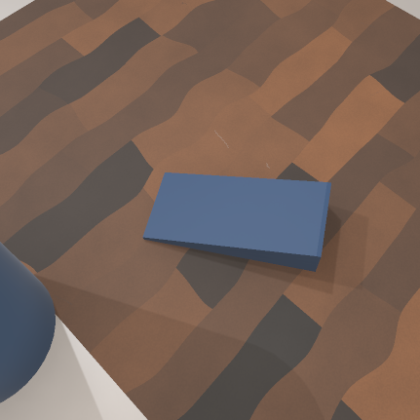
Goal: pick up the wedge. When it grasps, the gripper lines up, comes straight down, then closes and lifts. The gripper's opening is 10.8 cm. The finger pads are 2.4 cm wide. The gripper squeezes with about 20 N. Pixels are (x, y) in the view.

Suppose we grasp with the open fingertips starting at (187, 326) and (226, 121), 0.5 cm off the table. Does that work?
Yes
